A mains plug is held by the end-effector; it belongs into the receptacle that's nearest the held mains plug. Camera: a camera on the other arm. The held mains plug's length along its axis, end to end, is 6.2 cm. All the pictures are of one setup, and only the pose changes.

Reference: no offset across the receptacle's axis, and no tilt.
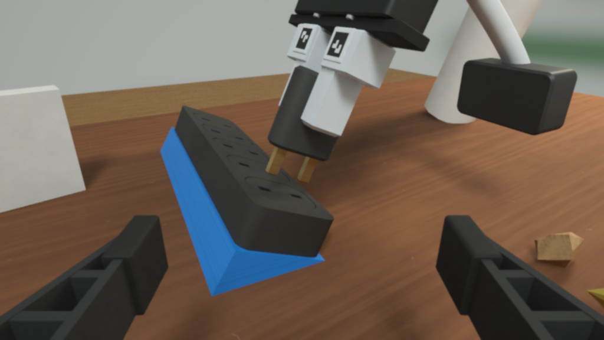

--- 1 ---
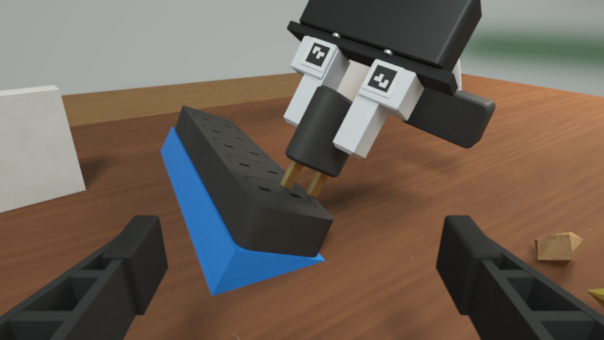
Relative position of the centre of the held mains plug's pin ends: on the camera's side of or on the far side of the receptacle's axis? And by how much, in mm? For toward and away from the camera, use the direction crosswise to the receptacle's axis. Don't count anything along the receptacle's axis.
far side, 3.0 mm
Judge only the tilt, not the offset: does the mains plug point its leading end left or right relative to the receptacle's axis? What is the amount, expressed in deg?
left, 4°
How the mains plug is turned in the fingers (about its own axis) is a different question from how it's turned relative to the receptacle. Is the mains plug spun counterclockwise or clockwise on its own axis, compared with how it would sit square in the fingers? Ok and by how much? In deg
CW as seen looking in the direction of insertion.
clockwise, 19°
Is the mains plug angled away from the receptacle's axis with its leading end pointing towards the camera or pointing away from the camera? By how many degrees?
towards, 6°
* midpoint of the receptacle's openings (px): [280, 192]
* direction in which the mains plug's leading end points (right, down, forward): [-0.45, 0.89, 0.11]

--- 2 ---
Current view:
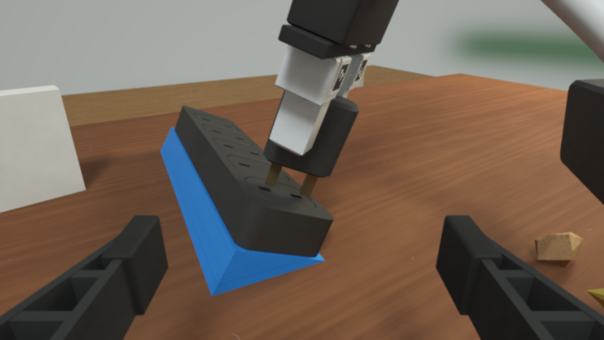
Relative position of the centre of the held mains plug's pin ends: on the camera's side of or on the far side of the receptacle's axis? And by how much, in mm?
far side, 1.6 mm
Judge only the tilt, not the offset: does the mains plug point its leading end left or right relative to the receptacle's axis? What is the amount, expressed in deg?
right, 1°
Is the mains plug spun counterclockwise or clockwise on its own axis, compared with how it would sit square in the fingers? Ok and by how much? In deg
counterclockwise, 23°
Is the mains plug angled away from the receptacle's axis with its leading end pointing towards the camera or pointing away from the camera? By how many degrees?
away, 13°
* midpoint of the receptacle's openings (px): [280, 192]
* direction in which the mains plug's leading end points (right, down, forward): [-0.34, 0.84, 0.43]

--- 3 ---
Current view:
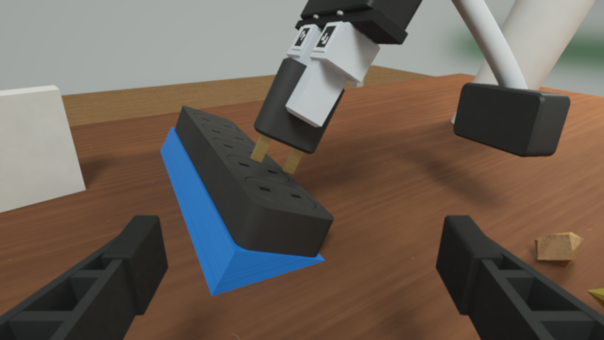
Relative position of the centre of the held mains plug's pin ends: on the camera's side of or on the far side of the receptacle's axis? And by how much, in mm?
far side, 6.3 mm
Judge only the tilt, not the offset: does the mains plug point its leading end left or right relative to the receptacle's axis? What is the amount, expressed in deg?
left, 3°
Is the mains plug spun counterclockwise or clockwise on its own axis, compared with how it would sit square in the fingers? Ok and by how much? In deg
0°
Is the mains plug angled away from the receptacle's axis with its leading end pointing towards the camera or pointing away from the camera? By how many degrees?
towards, 2°
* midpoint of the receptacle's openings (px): [280, 192]
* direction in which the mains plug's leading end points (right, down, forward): [-0.43, 0.88, 0.17]
